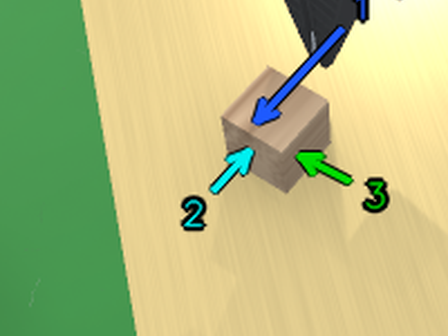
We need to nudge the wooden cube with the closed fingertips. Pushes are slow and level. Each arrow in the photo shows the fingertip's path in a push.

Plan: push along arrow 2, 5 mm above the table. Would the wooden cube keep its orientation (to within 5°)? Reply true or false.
false
